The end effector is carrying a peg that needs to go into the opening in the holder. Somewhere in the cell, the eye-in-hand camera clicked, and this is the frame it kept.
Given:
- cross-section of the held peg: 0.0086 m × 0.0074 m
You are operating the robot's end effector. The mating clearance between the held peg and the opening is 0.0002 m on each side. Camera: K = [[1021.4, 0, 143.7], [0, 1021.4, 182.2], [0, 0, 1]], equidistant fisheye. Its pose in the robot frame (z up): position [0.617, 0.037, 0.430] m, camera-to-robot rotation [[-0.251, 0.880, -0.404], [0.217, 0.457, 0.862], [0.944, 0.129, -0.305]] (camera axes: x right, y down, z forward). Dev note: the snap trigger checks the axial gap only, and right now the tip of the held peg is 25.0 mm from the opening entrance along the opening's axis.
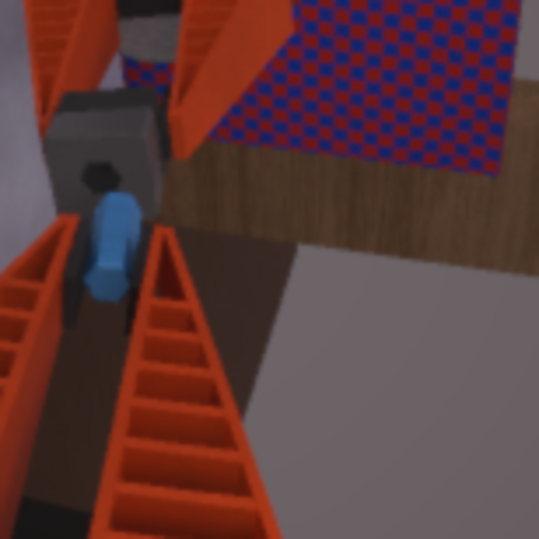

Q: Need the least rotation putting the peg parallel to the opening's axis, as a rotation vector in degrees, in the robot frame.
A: [1, 4, 5]
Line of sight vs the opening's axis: 32.3°
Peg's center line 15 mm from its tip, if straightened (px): x=107, y=255
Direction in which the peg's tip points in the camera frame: [0.04, -0.44, 0.90]
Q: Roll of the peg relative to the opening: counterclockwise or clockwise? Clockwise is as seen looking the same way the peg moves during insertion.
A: Clockwise
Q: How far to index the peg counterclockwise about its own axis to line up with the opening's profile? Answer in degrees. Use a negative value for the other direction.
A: 11.9
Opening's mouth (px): x=100, y=179
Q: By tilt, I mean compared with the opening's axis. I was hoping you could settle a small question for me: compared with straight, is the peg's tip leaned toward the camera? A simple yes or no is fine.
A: No
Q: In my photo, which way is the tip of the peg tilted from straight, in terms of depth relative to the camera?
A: Away from the camera
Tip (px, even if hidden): x=118, y=209
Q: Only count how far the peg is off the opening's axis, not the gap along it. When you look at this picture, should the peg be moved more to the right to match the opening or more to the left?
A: left
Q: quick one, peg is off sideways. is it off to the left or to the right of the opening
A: to the right
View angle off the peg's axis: 27.6°
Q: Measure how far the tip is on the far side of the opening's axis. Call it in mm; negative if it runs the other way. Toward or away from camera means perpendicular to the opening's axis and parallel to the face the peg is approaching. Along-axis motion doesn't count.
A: -10.6
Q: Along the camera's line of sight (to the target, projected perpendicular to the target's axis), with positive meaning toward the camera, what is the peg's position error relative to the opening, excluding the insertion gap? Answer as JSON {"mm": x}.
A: {"mm": 10.6}
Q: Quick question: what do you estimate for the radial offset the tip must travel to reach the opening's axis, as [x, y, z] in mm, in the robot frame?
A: [6.1, 6.5, -7.6]
